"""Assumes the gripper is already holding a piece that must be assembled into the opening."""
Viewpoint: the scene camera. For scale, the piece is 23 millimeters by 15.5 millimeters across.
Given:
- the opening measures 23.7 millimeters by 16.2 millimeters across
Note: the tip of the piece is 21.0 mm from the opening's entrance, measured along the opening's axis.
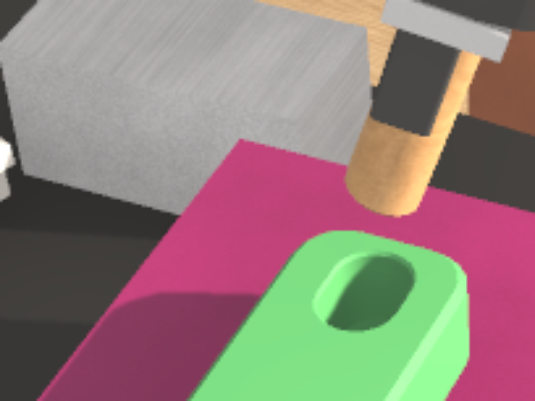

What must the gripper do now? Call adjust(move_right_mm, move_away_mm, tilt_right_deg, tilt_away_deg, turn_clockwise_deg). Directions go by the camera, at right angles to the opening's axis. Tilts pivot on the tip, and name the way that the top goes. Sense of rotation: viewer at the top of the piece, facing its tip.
adjust(-5.4, -7.6, -21, 0, 14)

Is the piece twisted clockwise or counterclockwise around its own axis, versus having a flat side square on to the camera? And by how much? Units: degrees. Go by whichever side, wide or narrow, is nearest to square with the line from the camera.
counterclockwise, 3°

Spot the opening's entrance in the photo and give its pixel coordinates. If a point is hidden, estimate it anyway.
[364, 290]

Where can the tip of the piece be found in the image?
[384, 182]

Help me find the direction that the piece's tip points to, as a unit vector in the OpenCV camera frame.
[-0.34, 0.65, 0.68]

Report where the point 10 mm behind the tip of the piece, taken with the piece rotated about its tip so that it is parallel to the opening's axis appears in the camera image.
[381, 142]

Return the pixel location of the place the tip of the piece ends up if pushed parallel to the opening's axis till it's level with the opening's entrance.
[389, 263]
